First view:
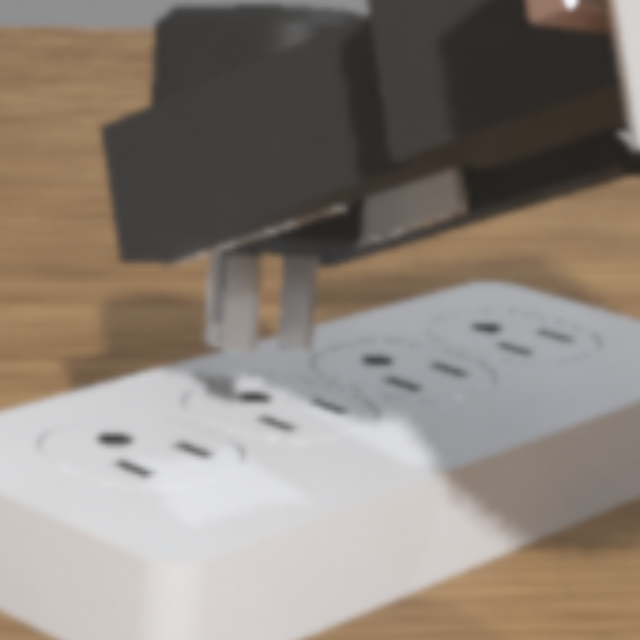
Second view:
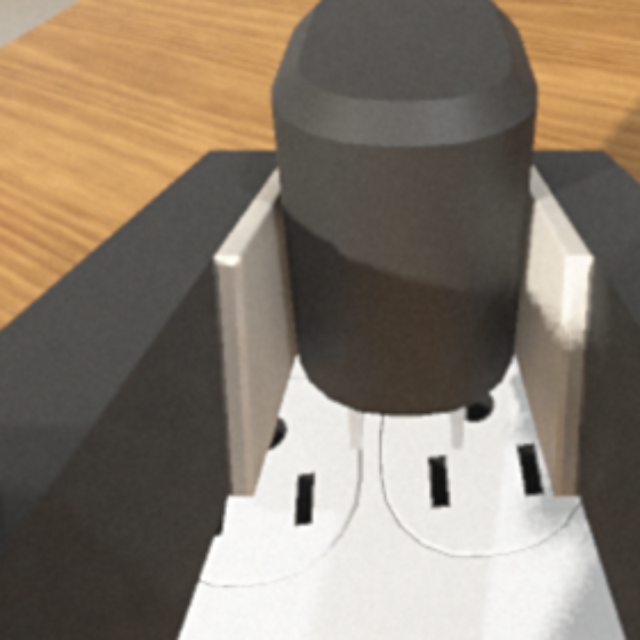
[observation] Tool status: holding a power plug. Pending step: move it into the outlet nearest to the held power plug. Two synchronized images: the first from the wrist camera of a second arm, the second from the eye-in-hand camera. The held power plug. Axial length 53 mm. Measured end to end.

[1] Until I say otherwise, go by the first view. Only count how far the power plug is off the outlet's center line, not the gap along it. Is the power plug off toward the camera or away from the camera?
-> toward the camera
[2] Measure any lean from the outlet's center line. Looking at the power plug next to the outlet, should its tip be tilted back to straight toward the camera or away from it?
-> Its tip should be tilted back away from the camera.
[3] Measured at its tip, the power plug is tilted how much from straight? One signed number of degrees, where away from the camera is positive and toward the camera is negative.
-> -13°
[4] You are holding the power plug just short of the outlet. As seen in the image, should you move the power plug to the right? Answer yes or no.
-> Yes
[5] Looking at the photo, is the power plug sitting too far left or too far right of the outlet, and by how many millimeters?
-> Too far left, 6.4 mm
